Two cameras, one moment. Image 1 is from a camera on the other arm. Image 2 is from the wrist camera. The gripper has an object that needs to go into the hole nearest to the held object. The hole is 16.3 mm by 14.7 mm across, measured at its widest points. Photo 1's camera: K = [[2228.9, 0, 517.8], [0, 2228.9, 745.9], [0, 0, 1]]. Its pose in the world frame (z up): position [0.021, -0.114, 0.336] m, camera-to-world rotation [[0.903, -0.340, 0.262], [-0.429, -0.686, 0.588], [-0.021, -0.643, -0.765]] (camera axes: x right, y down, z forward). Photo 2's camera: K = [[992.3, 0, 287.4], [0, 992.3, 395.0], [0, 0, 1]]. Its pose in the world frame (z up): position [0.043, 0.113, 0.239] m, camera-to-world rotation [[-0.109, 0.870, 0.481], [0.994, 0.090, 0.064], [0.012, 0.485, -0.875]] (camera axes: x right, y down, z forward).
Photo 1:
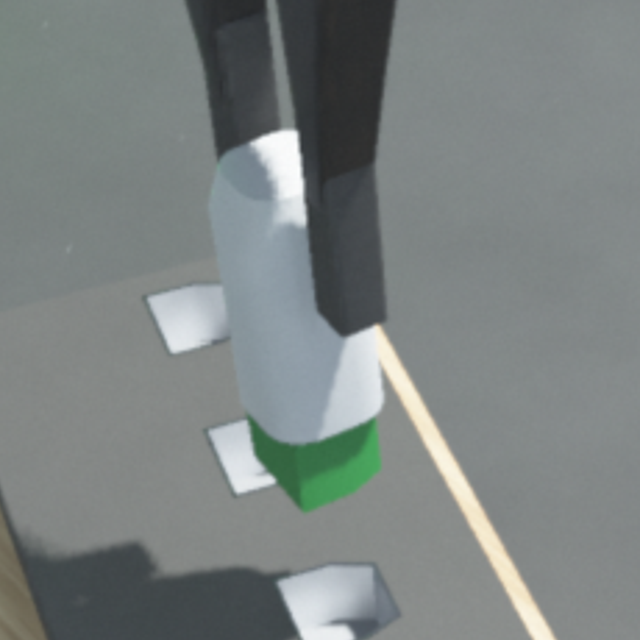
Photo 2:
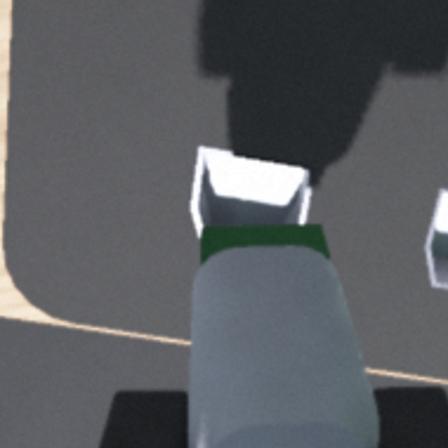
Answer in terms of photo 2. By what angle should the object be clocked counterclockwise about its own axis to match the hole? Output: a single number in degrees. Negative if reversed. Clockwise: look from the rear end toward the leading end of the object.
-10
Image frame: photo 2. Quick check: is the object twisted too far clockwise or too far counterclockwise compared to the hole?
counterclockwise
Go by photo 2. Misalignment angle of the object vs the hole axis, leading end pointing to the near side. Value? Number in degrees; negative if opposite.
0
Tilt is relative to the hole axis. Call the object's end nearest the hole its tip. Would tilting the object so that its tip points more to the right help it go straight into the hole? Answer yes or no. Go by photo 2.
yes
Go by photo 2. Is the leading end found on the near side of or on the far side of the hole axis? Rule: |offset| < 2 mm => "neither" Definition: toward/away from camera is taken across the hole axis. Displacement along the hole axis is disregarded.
neither
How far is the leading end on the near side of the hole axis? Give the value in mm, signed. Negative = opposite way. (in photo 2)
-1
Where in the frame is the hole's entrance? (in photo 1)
(338, 603)
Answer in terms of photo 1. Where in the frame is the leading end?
(321, 467)
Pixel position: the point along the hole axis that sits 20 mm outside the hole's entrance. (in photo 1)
(327, 508)
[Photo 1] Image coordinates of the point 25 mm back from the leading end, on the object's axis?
(301, 326)
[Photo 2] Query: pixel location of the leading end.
(262, 274)
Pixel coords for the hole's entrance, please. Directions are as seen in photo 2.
(249, 207)
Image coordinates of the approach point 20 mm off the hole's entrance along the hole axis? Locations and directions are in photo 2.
(246, 253)
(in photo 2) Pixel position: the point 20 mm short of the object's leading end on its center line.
(270, 341)
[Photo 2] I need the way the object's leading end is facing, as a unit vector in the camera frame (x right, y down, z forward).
[-0.07, -0.49, 0.87]
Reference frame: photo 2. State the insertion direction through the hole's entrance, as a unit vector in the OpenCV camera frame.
[-0.01, -0.48, 0.87]
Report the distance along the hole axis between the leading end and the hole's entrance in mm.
26 mm
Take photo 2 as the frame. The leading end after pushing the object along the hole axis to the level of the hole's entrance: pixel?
(263, 211)
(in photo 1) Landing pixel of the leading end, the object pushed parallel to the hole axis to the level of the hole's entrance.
(336, 592)
